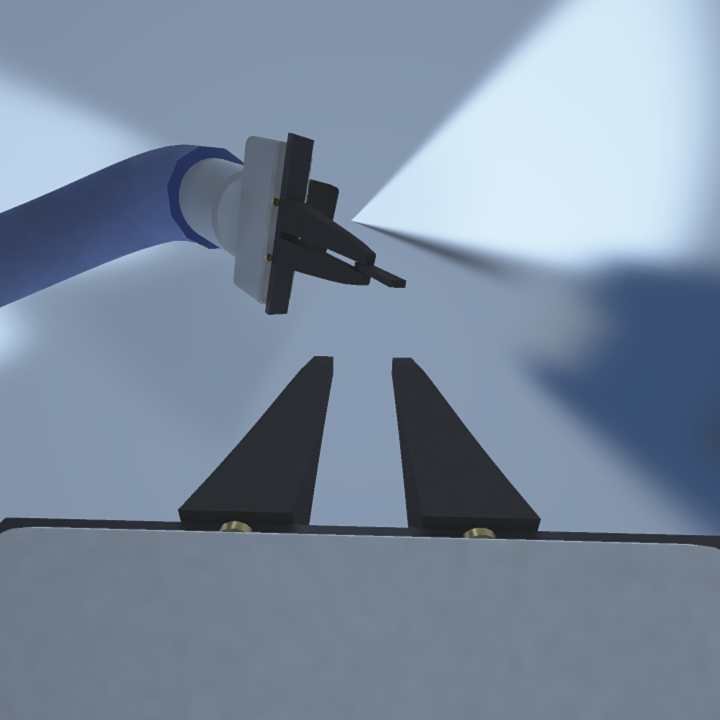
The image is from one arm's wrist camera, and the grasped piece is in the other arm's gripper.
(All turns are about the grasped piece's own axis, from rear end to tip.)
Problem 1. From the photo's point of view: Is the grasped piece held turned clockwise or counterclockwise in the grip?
counterclockwise
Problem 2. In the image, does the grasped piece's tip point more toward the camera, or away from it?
toward
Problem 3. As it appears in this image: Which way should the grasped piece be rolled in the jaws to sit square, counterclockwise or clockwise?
clockwise
